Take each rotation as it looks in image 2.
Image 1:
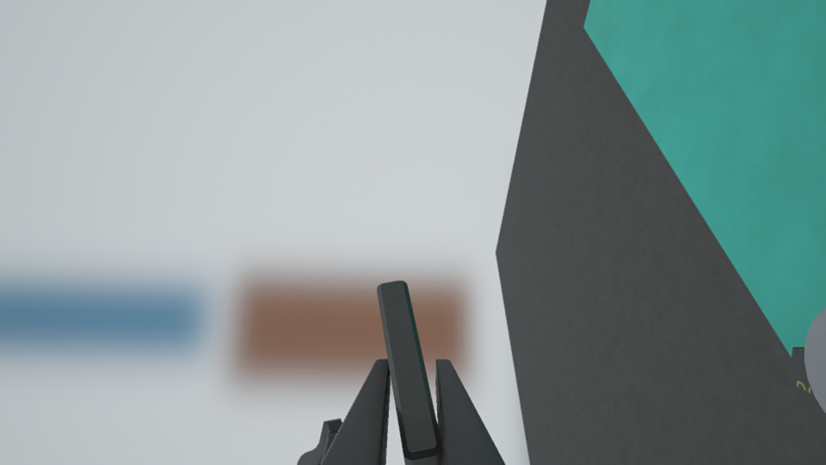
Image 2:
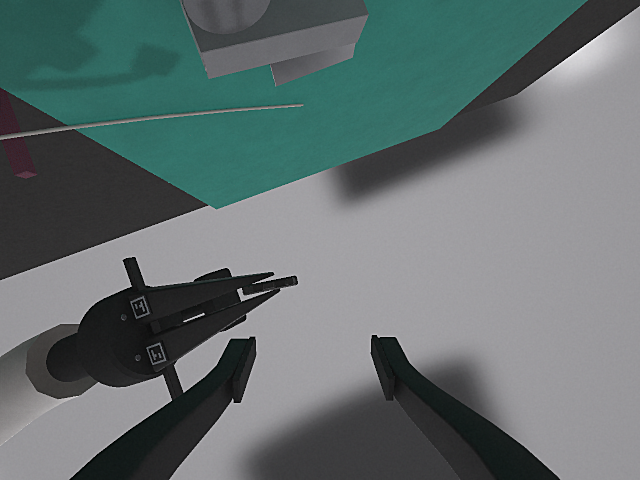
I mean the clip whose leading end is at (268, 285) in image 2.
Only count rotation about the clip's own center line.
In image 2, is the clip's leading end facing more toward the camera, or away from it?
Toward
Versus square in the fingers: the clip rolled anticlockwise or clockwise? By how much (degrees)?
Clockwise, 10.2°
